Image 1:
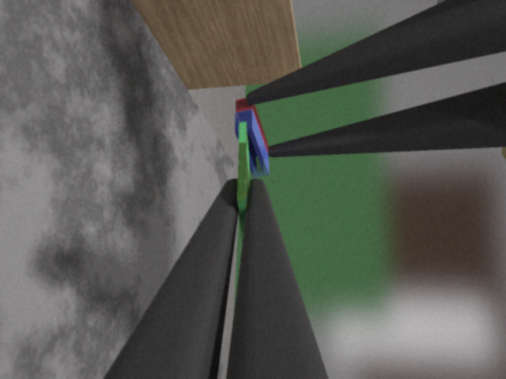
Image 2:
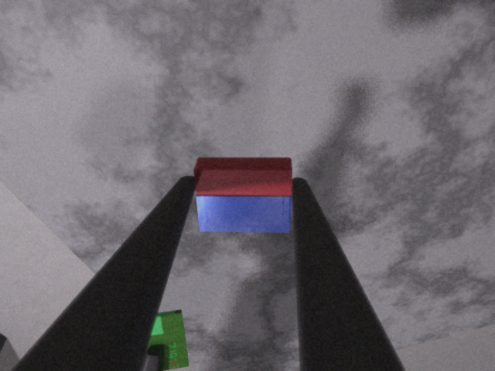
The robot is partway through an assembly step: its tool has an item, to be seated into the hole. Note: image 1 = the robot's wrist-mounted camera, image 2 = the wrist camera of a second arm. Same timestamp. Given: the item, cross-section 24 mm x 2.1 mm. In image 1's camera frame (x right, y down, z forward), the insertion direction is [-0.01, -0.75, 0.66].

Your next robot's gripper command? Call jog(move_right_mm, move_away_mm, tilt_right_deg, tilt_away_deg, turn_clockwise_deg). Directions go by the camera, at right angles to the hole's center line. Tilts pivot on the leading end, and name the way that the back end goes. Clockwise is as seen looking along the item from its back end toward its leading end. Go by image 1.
jog(2.9, 36.8, 0, 0, -13)

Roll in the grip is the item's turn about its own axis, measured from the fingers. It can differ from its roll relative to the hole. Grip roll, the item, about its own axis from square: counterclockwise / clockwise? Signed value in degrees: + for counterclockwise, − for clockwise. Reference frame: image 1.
0
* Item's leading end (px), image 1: (245, 150)
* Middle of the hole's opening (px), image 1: (252, 154)
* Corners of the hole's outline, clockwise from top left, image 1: (240, 134), (248, 133), (263, 172), (256, 173)
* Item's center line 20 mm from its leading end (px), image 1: (244, 196)
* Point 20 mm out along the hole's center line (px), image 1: (253, 187)
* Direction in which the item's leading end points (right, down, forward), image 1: [0.00, -0.74, 0.67]
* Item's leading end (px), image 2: (149, 315)
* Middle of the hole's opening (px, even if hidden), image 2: (245, 224)
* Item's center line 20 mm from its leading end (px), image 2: (156, 350)
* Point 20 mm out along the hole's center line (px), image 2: (246, 269)
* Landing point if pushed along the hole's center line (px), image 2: (133, 237)
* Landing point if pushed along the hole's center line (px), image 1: (245, 85)
